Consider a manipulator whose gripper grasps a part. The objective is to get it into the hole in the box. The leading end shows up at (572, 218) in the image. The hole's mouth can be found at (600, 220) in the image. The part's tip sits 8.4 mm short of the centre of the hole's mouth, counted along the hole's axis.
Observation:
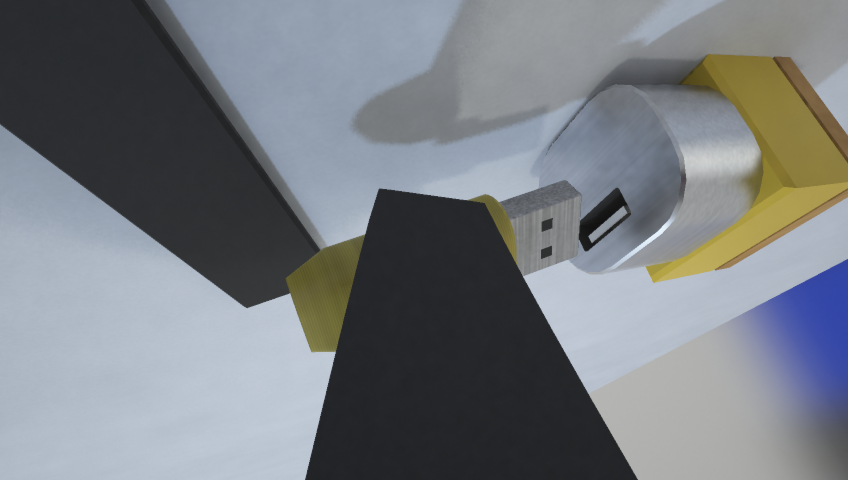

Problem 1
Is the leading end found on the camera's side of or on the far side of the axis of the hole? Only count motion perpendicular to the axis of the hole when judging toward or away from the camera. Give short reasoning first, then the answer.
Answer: Leading end at (572, 218), hole at (600, 220)
Gap along the axis ≈ 8.4 mm
Pushed straight in, it lands at (613, 213)
Its miss has a component of 13.4 px towards the camera
Scale that way ≈ 4.57 px/mm
Offset = 13.4 / 4.57 = 2.9 mm
=> camera's side
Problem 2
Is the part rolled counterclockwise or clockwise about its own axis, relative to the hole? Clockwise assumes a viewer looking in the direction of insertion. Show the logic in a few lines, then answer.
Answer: Across its leading end, its midline runs from (570, 248) to (574, 186)
Matched to the hole, that would run from (561, 235) to (584, 199)
So it's rolled about 27° counterclockwise
=> counterclockwise
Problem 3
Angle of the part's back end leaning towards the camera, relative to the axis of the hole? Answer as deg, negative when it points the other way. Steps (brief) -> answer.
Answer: If it were straight, the part would be seen about 49° from end-on
It's seen about 64° from end-on
Its back end leans 64 - 49 = 15° away from the camera, so its leading end points towards the camera
=> -15
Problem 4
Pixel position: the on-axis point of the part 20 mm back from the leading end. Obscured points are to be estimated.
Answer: (451, 261)
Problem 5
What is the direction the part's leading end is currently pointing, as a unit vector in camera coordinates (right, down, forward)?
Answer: [0.92, -0.32, 0.21]
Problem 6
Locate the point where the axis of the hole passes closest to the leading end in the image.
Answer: (560, 226)
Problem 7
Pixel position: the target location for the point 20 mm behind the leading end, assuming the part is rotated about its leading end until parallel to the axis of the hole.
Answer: (459, 232)
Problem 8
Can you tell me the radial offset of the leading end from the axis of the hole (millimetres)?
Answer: 3.1
